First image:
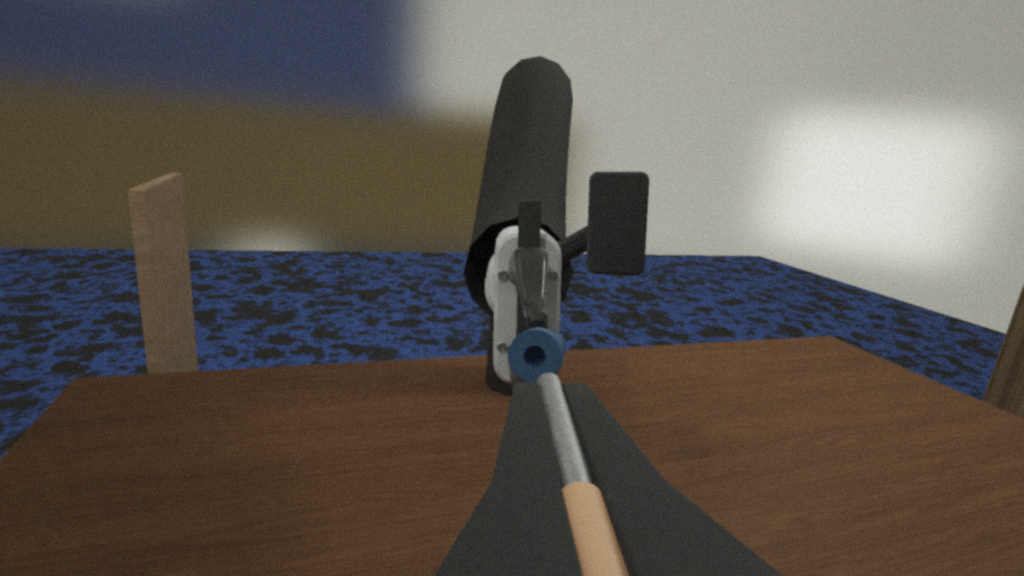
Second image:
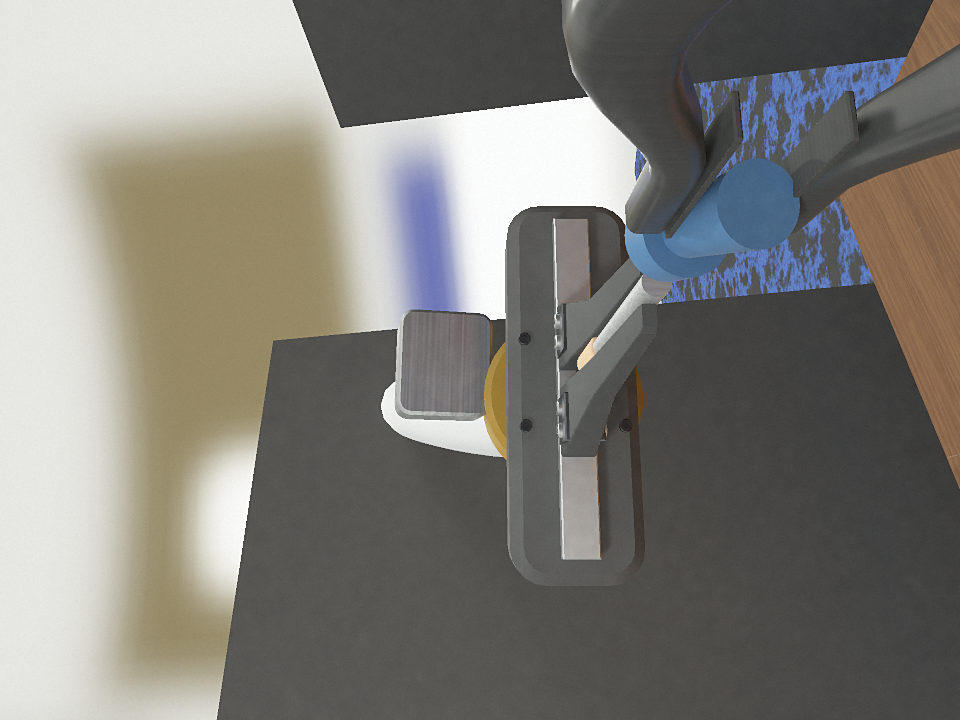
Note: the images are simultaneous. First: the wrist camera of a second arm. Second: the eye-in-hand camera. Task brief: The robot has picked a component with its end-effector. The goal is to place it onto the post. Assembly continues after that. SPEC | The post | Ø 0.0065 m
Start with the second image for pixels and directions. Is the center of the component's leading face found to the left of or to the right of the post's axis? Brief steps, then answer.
Leading end at (666,237), post at (656,282)
Gap along the axis ≈ 17.7 mm
Pushed straight on, it lands at (643,269)
Its miss has a component of 12.4 px left
Scale that way ≈ 4.69 px/mm
Offset = 12.4 / 4.69 = 2.6 mm
Answer: Left

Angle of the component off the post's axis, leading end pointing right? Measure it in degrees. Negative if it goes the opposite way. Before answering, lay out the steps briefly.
Leading end at (666,237)
20 mm back along its center line: (723,216)
If it were straight, that would be at (701,188)
The difference has a component of 21.2 px right
At about 6.32 px/mm, that's 21.2 / 6.32 = 3.4 mm
Its back end leans asin(3.4 / 20) = 10° that way, so its leading end points left
Answer: -10

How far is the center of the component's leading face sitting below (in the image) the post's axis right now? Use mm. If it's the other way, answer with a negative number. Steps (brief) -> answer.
Leading end at (666,237), post at (656,282)
Gap along the axis ≈ 17.7 mm
Pushed straight on, it lands at (643,269)
Its miss has a component of 12.6 px toward the top of the picture
Scale that way ≈ 4.47 px/mm
Offset = 12.6 / 4.47 = 2.8 mm
Answer: -2.8

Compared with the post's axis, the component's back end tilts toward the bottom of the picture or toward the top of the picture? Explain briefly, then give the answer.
Leading end at (666,237)
20 mm back along its center line: (723,216)
If it were straight, that would be at (701,188)
The difference has a component of 26.6 px toward the bottom of the picture
At about 5.88 px/mm, that's 26.6 / 5.88 = 4.5 mm
Its back end leans asin(4.5 / 20) = 13° that way, so its leading end points toward the top of the picture
Answer: Down

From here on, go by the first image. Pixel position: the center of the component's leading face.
(534,356)

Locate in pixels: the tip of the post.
(548,384)

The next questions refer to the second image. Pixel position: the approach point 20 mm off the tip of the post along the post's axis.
(685,246)

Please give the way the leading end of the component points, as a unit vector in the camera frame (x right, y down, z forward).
[-0.17, -0.01, 0.99]

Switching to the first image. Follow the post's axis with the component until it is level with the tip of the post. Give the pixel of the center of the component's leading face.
(538,374)

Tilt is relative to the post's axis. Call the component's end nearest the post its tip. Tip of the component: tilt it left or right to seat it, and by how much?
Right by 10°

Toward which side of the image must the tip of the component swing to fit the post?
Right
